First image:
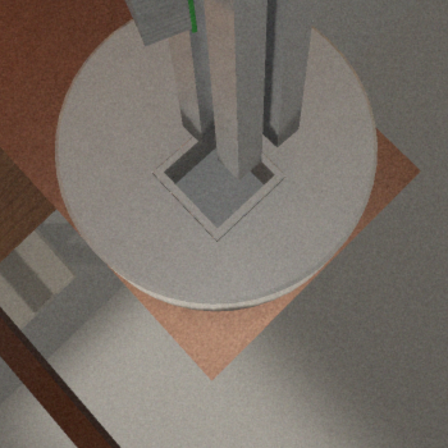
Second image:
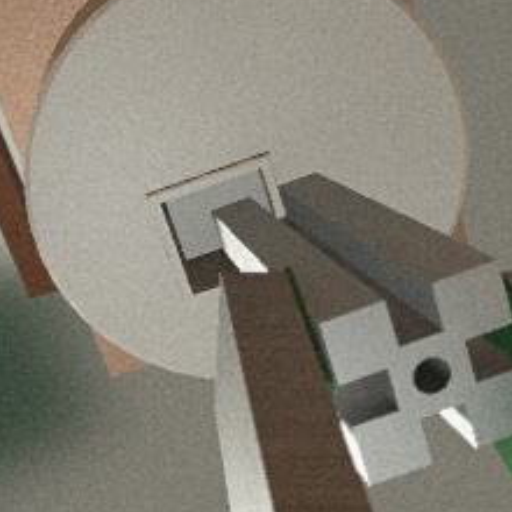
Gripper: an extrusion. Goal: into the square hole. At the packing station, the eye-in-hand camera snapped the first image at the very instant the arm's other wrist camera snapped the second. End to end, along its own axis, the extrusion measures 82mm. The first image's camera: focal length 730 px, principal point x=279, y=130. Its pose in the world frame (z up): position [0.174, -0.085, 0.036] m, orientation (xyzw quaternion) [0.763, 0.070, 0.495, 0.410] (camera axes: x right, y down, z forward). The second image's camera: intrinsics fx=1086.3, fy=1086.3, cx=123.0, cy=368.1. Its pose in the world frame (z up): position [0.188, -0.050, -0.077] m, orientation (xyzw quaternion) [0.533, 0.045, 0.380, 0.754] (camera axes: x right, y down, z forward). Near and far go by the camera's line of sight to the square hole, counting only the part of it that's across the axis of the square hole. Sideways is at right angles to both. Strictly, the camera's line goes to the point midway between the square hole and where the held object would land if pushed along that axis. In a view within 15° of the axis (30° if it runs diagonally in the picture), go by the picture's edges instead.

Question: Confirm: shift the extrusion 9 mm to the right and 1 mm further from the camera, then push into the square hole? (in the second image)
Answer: No. That move goes the wrong way. Swing the extrusion's tail end 6 degrees to the left and 8 degrees further from the camera, pivoting on its tip. Shift the extrusion 9 mm to the left and 1 mm further from the camera. Then slide it straight in.

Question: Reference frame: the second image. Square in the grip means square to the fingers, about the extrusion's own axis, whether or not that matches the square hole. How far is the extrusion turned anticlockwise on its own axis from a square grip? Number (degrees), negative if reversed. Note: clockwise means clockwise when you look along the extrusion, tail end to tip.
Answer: 20

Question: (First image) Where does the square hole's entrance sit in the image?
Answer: x=219, y=173

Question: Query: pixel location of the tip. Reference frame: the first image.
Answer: x=240, y=127

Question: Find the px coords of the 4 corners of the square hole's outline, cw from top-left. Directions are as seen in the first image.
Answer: x=163, y=171, x=221, y=120, x=274, y=174, x=217, y=228

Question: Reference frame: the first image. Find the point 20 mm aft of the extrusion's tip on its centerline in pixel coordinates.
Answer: x=240, y=84

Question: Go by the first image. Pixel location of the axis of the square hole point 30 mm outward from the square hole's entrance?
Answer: x=217, y=140

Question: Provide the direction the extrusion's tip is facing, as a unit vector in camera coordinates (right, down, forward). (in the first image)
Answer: [-0.04, 0.47, 0.88]

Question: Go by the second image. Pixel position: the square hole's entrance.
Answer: x=226, y=233

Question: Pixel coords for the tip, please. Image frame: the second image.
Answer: x=279, y=243

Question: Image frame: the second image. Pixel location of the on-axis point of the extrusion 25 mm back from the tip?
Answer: x=311, y=270

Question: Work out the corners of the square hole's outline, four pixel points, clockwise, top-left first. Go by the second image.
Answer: x=159, y=203, x=261, y=168, x=290, y=262, x=192, y=295

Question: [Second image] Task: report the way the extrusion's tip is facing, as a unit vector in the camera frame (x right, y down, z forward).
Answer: [-0.06, -0.29, 0.96]

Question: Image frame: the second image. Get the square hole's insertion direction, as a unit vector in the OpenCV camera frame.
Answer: [-0.01, -0.45, 0.89]

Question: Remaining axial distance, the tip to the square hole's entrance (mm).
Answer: 17 mm

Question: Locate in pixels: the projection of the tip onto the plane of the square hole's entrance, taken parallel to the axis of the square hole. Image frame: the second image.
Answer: x=266, y=212

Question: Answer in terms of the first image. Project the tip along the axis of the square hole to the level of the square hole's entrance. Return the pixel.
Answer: x=240, y=147
